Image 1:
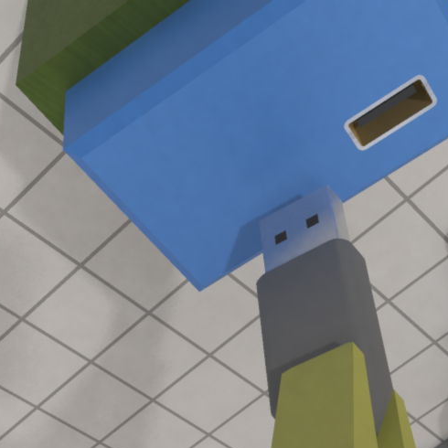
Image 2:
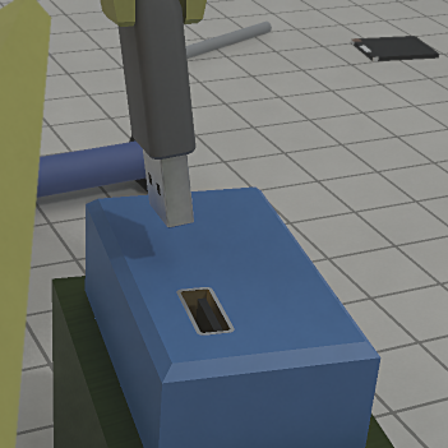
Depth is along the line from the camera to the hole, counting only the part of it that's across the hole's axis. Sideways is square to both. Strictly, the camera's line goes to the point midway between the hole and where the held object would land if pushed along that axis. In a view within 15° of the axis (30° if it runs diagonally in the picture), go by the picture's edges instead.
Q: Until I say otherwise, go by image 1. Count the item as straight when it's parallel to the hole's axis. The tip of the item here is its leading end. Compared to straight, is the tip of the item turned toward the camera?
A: Yes
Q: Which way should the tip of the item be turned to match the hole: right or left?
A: Left
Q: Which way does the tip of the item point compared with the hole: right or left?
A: Right
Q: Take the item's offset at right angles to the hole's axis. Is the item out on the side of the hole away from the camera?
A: Yes
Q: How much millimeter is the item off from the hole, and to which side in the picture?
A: 17.6 mm to the left
